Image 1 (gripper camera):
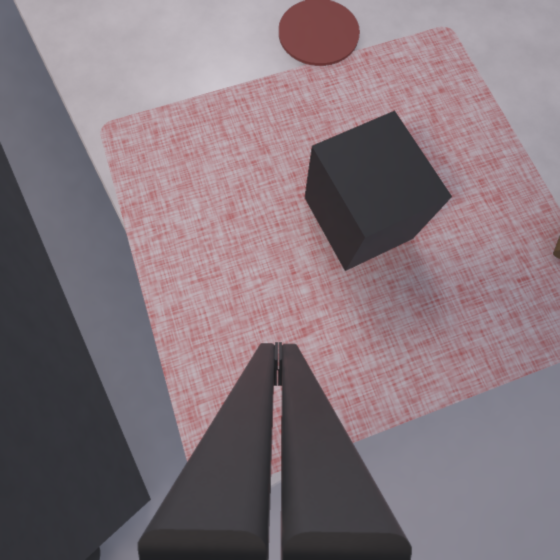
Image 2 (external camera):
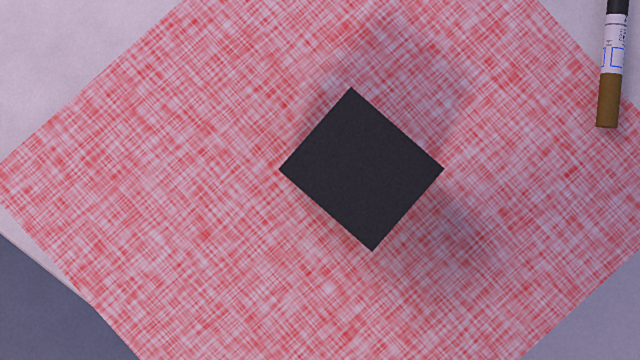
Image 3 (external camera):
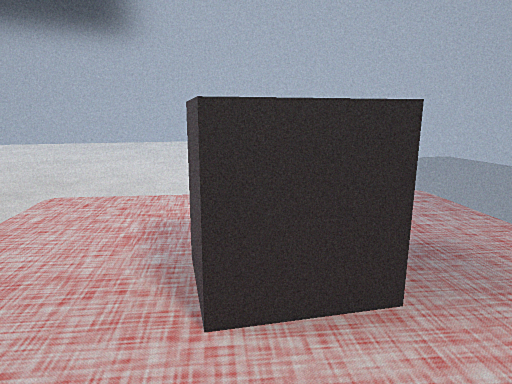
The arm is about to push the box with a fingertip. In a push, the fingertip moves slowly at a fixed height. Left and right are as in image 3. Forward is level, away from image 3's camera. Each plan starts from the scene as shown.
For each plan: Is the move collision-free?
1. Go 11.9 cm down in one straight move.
Yes
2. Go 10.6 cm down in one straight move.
Yes
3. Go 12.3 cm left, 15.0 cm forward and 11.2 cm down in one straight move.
No
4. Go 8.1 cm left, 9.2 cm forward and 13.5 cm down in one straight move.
No
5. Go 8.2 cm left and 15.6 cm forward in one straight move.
Yes
